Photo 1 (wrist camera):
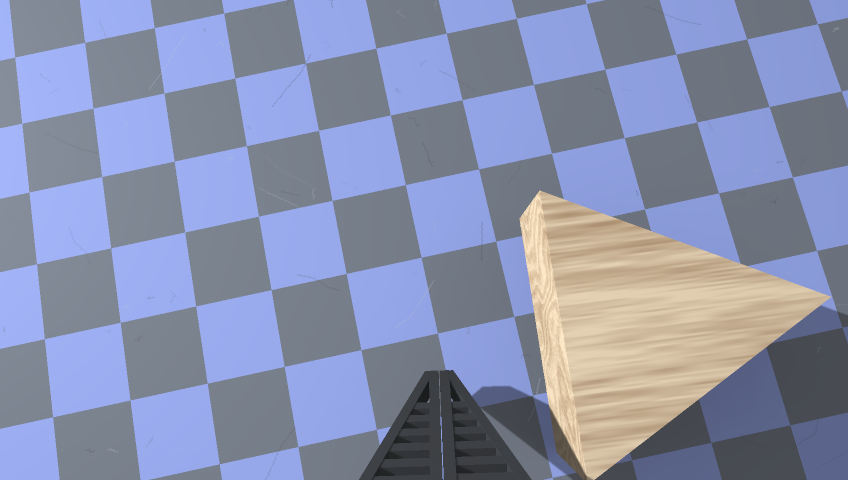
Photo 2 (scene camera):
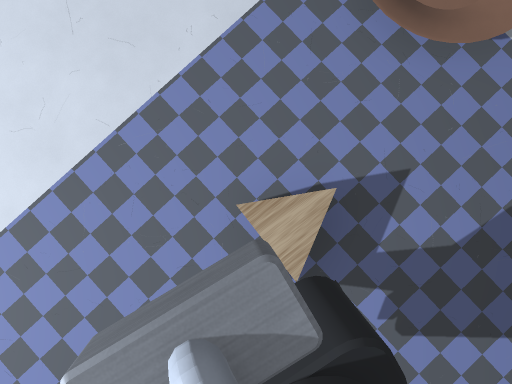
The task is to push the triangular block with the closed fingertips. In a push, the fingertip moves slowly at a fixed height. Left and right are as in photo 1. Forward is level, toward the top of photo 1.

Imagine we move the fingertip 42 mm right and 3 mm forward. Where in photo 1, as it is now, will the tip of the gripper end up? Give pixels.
(600, 367)

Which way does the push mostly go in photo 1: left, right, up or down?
right

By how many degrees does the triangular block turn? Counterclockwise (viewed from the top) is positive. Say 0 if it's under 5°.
33
